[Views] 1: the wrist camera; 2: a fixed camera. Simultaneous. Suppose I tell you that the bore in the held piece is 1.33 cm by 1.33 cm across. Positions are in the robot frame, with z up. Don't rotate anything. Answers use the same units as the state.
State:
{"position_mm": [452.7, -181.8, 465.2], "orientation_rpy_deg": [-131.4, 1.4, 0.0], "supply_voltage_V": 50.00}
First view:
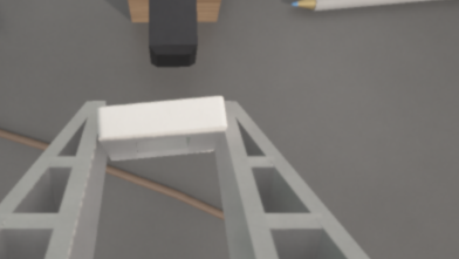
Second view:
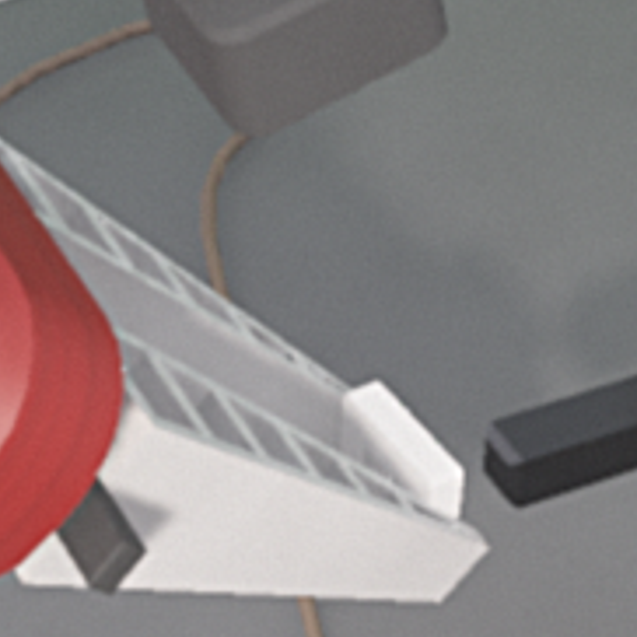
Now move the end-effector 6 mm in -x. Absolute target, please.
[446.7, -181.8, 465.2]

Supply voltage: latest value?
50.00 V
